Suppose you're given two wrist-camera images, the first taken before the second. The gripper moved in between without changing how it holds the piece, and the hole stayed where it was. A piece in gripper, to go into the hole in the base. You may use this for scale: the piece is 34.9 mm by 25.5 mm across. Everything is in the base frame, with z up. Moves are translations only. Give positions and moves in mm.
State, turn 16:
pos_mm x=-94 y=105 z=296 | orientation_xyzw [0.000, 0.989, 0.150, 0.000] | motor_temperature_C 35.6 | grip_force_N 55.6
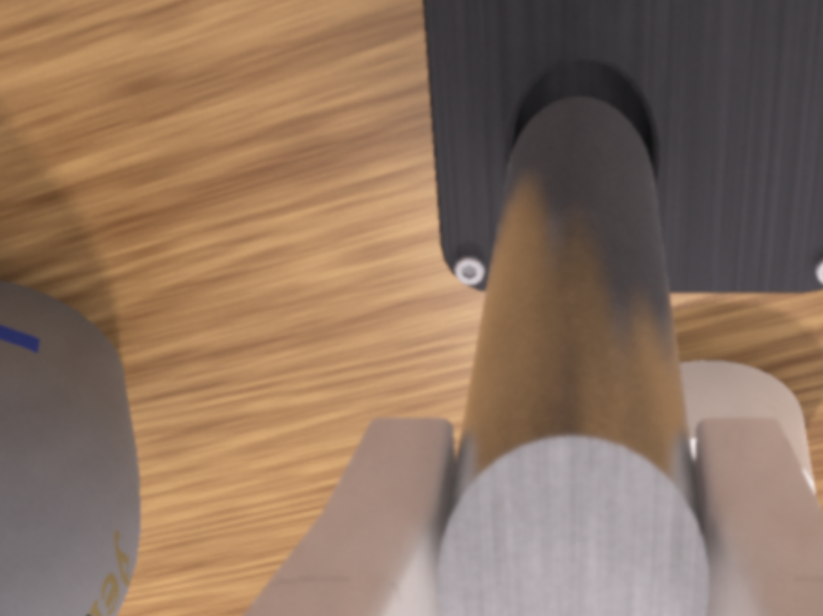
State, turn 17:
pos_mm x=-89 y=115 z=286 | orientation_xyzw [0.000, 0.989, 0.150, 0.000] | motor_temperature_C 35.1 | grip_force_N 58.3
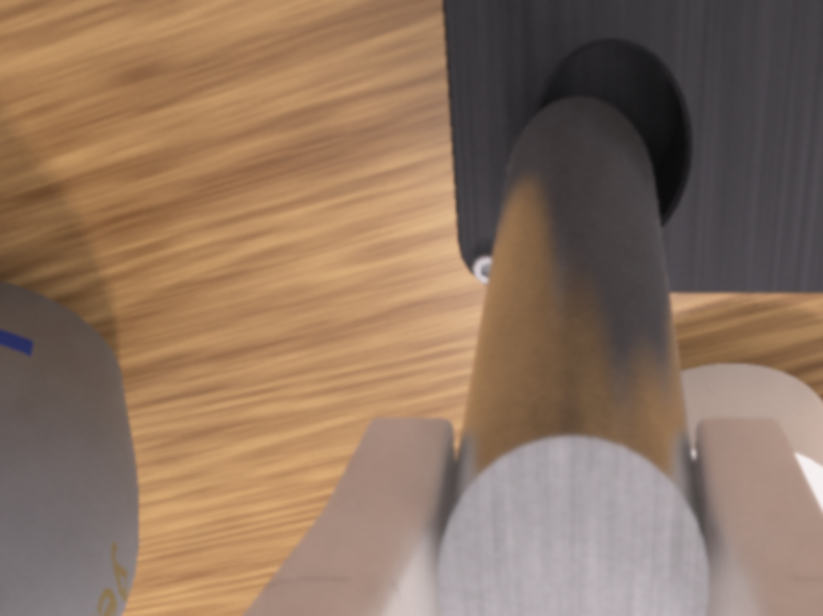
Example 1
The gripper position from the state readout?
x=-89 y=115 z=286
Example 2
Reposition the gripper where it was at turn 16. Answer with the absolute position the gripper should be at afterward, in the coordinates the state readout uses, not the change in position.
x=-94 y=105 z=296
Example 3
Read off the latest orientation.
[0.000, 0.989, 0.150, 0.000]
